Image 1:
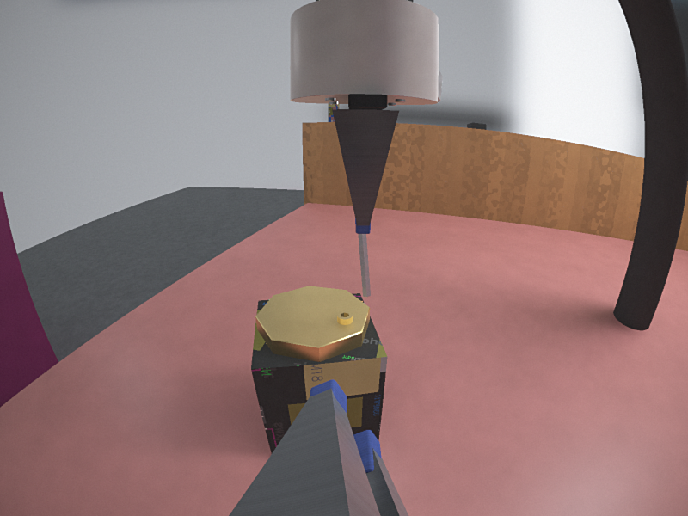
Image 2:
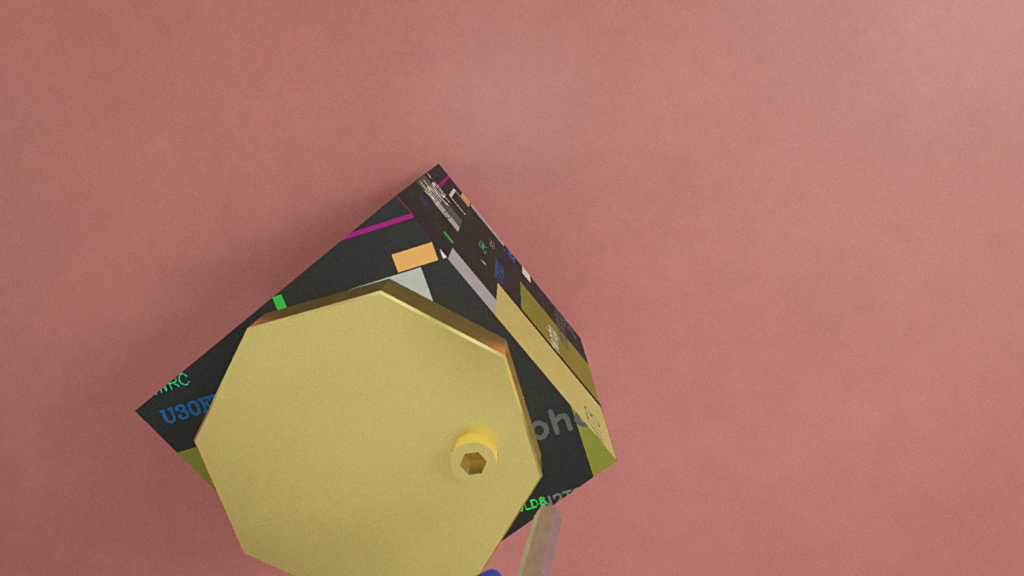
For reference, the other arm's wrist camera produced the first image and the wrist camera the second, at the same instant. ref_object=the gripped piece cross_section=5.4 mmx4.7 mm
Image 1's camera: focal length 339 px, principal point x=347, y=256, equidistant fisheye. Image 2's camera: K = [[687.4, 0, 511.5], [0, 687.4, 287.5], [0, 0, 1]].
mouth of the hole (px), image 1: x=344, y=315
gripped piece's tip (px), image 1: x=366, y=295
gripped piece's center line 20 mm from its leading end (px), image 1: x=364, y=263
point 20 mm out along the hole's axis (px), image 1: x=344, y=287
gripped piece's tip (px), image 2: x=548, y=516
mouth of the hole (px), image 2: x=473, y=463
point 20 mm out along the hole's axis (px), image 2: x=467, y=515
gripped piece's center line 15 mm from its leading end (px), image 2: x=538, y=555
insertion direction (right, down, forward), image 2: [0.00, -0.25, 0.97]
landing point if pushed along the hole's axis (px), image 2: x=544, y=467
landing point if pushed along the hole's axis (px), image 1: x=365, y=322
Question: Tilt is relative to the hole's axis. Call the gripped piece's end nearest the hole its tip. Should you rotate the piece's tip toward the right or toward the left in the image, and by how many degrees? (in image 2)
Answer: Toward the left, 10°
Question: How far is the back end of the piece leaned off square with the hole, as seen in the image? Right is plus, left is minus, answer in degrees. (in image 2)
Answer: -10°
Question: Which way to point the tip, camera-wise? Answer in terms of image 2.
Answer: Toward the camera.
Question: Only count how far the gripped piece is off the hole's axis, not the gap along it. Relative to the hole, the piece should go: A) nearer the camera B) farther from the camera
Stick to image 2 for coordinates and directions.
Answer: A
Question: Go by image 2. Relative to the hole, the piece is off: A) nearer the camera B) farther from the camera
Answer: B
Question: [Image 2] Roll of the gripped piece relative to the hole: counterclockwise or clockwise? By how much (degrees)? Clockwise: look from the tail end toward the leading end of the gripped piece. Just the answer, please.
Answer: 10° clockwise
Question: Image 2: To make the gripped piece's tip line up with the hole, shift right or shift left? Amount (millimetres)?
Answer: 16 mm left
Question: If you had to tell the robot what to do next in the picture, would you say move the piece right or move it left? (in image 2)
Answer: I'd say move it left.
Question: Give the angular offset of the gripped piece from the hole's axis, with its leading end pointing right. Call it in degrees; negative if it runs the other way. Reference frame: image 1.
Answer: 5
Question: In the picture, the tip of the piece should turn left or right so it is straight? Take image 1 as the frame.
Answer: left
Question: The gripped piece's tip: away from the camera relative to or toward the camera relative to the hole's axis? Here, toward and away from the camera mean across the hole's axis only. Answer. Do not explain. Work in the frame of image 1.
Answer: toward
